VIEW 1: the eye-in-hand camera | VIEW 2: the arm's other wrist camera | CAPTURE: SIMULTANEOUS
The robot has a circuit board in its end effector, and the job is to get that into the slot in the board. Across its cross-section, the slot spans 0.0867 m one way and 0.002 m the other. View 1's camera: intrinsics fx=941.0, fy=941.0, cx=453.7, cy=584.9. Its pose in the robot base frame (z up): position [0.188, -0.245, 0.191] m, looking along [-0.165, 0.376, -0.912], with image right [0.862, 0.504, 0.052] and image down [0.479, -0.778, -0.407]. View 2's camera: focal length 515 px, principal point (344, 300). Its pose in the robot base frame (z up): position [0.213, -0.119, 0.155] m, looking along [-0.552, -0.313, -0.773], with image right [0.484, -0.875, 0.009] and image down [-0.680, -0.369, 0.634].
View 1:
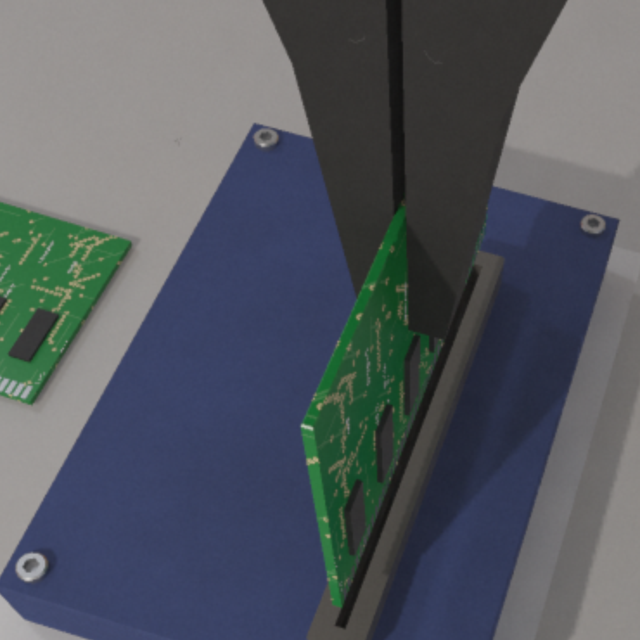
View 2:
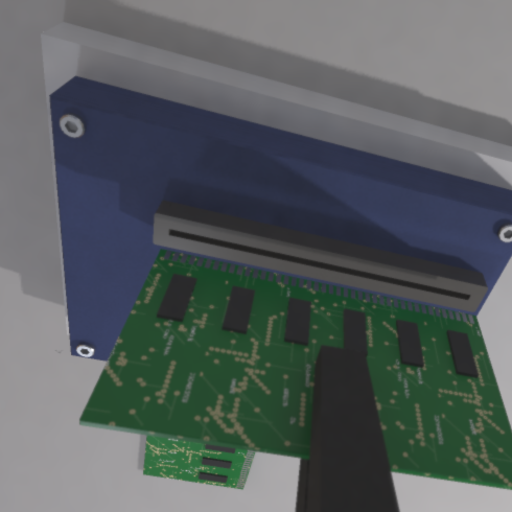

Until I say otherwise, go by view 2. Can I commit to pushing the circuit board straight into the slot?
Yes. It's lined up and straight, so push it straight in.
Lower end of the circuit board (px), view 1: (416, 402)
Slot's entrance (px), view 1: (415, 428)
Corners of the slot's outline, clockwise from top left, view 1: (471, 269), (480, 271), (348, 620), (337, 617)
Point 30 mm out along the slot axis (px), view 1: (418, 326)
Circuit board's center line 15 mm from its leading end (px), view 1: (417, 350)
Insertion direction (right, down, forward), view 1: [-0.05, 0.41, 0.91]
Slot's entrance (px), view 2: (327, 266)
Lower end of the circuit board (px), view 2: (326, 285)
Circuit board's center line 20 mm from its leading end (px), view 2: (324, 337)
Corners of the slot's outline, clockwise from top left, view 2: (175, 230), (465, 293), (463, 299), (174, 236)
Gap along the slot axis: 8.8 mm
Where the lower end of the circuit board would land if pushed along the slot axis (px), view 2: (327, 266)
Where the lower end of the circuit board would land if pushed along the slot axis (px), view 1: (415, 428)
